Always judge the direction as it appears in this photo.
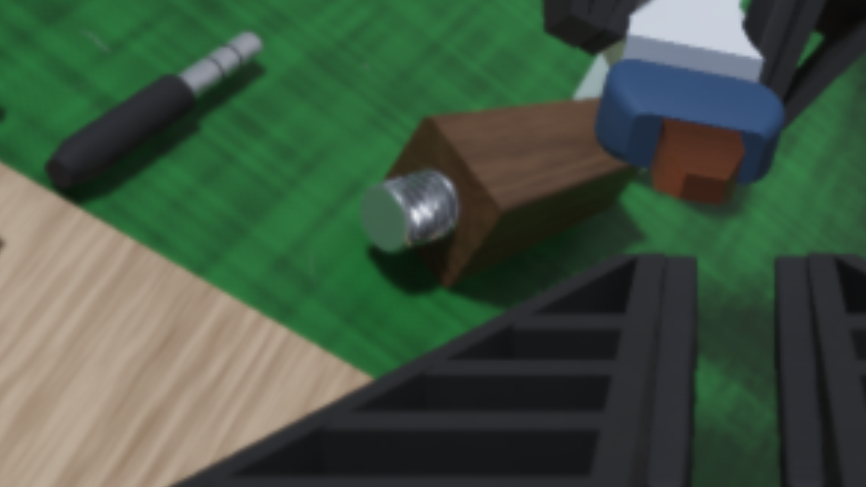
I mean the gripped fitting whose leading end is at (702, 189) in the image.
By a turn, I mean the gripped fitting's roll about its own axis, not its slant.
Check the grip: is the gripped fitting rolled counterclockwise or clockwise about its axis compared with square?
counterclockwise
